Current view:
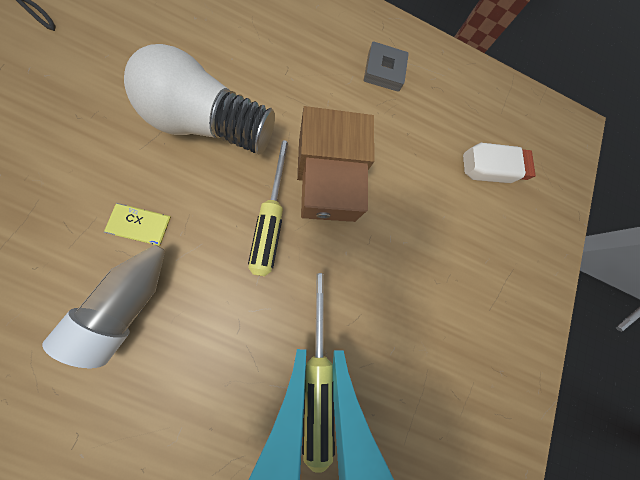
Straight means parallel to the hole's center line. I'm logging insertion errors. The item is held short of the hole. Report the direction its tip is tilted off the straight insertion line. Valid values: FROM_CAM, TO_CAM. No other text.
FROM_CAM
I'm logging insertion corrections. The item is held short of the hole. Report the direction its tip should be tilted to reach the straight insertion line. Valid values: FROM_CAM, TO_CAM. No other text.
TO_CAM
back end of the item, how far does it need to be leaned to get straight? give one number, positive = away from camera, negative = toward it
+6.1°
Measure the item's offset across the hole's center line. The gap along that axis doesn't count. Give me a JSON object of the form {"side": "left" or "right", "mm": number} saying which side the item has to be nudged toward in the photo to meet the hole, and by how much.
{"side": "right", "mm": 1.0}
